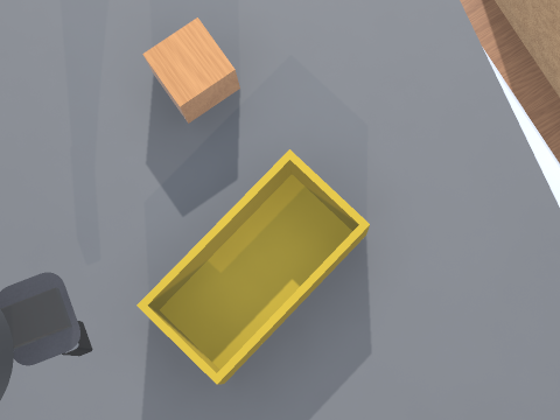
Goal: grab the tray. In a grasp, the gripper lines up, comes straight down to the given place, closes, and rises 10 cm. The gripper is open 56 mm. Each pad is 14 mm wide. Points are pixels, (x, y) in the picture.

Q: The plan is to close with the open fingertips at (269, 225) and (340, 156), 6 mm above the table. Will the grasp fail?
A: No
